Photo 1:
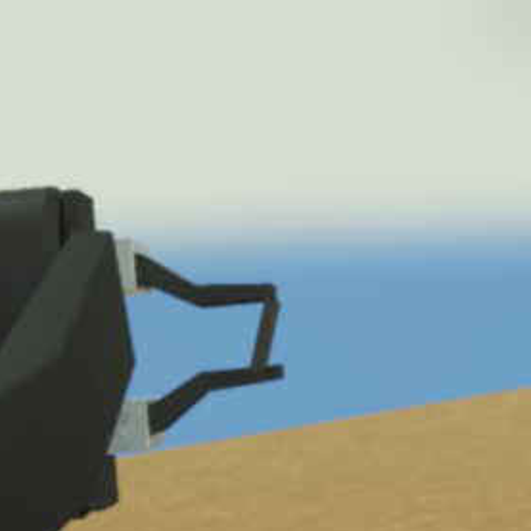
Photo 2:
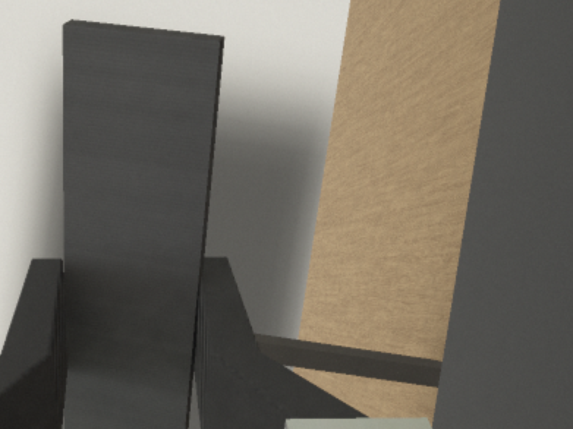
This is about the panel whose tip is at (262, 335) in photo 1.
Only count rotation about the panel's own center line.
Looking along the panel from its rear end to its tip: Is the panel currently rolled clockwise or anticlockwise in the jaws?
anticlockwise
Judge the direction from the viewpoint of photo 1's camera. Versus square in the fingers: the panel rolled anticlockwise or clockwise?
clockwise
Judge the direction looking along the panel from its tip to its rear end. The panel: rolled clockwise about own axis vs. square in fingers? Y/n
yes
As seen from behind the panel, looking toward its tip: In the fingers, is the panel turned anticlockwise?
yes
